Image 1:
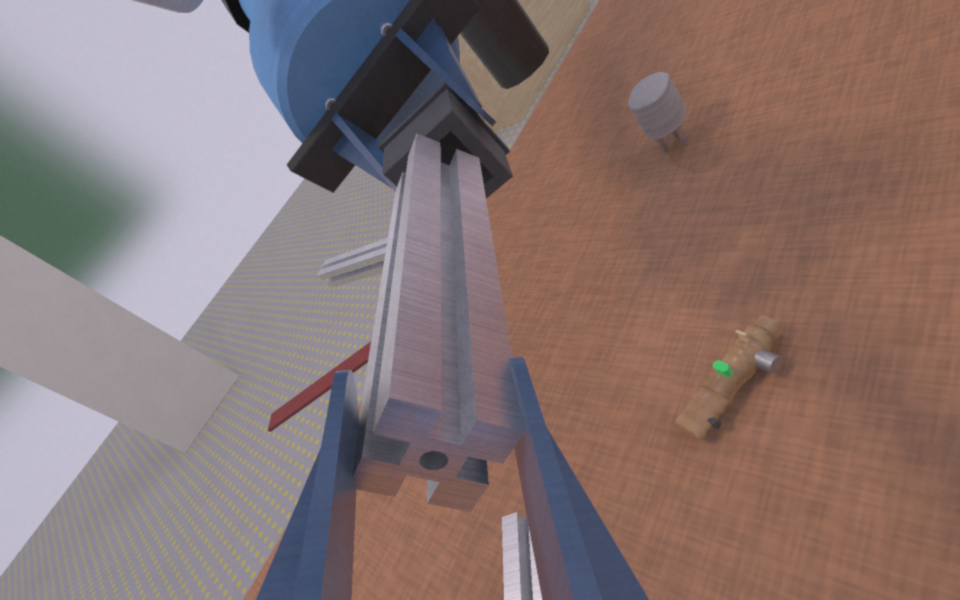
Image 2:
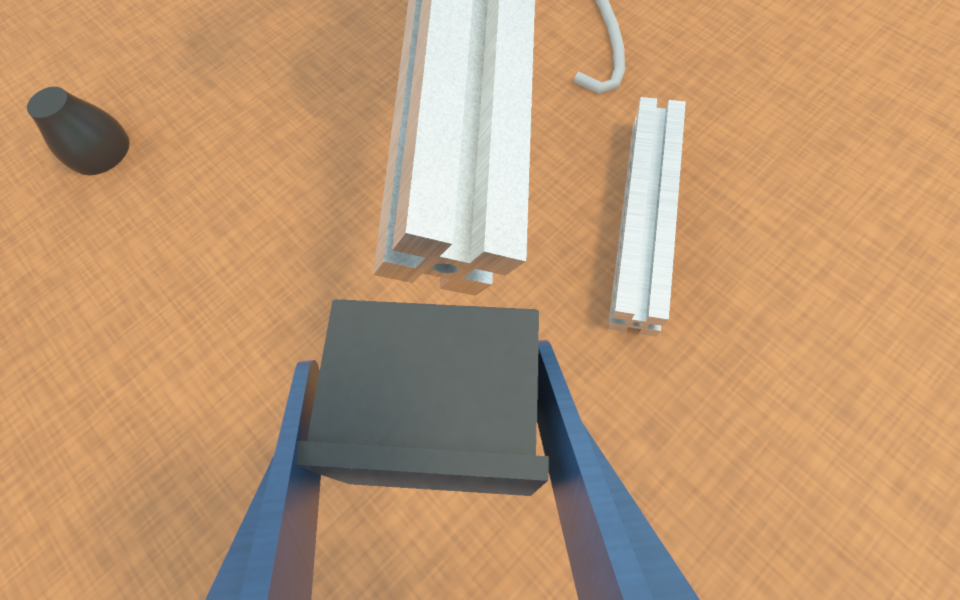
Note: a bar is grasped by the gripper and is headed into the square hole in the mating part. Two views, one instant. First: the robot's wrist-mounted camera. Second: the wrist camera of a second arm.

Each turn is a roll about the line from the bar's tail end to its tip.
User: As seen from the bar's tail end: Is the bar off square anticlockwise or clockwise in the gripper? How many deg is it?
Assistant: clockwise, 23°
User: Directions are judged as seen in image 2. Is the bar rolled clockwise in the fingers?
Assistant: no
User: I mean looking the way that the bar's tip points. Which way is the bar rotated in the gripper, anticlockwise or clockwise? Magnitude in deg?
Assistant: clockwise, 23°
